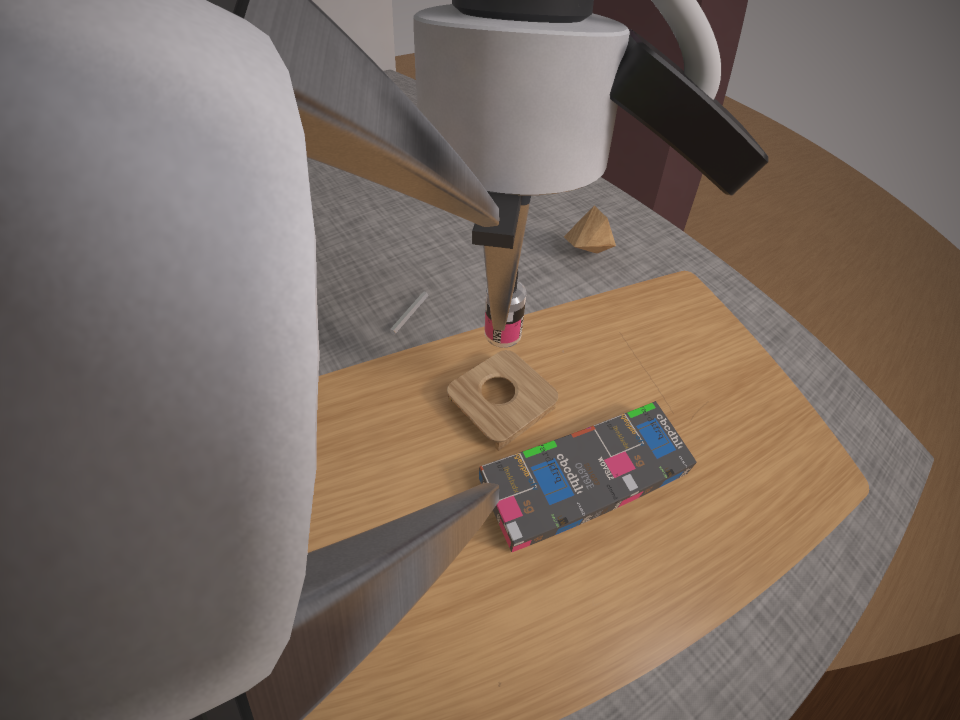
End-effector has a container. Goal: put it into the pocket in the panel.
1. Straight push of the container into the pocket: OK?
Yes. It's lined up and straight, so push it straight in.
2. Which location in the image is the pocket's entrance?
x=498, y=389
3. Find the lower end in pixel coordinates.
x=502, y=336
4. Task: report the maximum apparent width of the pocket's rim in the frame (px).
34
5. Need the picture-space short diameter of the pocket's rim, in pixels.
27
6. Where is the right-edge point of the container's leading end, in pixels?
x=517, y=337
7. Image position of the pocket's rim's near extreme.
x=497, y=403
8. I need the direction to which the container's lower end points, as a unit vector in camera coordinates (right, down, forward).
[-0.02, 0.64, 0.77]
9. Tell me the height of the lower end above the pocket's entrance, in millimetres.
51
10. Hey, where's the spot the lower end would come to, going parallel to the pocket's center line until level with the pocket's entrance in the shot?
x=498, y=389
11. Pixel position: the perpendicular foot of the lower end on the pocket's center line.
x=502, y=335
